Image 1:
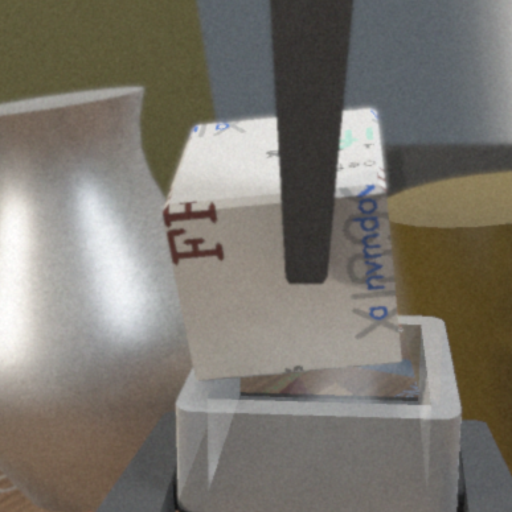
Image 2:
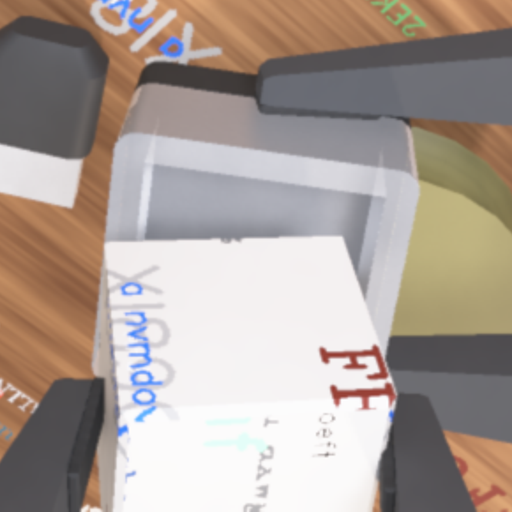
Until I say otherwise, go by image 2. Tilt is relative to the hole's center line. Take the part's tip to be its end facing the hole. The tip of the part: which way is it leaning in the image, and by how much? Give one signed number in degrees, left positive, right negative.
13°
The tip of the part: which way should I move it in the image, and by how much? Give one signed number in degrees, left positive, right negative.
-13°
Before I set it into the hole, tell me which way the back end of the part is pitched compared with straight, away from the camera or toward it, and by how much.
Away from the camera by 7°
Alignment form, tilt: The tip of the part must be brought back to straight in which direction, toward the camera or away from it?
The tip must be brought back 7° away from the camera.
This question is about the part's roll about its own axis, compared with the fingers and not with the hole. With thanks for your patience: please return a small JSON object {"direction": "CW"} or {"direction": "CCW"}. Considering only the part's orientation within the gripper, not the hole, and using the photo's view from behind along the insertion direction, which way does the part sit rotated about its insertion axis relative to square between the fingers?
{"direction": "CW"}
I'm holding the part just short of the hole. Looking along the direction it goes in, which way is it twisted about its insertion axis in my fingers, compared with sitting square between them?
Clockwise
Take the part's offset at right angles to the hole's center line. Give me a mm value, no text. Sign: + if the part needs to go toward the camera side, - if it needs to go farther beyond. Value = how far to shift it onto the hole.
4
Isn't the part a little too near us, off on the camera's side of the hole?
No
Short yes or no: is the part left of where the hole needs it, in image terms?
Yes
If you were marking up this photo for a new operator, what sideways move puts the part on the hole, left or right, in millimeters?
Right, 4 mm
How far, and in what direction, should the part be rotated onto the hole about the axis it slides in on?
2 degrees clockwise
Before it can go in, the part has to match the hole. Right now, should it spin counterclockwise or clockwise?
clockwise
